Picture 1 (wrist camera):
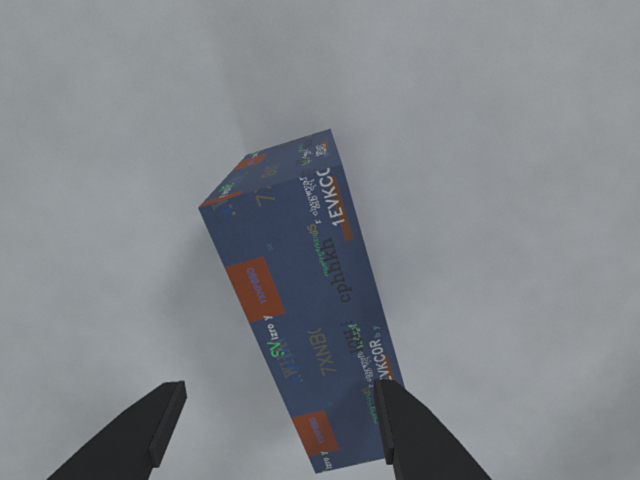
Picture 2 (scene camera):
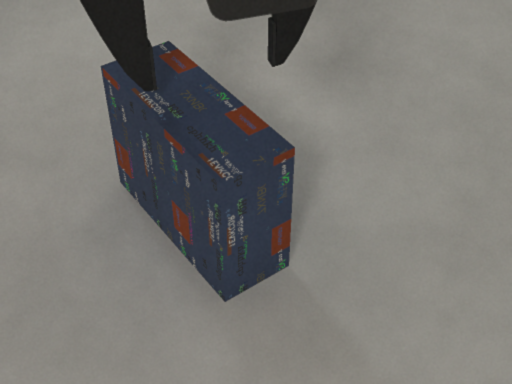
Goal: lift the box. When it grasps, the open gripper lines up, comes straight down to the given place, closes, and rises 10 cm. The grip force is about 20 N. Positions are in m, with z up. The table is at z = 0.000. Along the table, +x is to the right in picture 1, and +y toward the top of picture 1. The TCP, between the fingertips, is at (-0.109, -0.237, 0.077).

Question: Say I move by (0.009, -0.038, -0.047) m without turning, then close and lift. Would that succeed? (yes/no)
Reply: no

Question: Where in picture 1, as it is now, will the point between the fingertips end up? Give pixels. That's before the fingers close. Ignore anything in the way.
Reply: (314, 376)

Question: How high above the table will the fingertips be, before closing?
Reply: 0.030 m
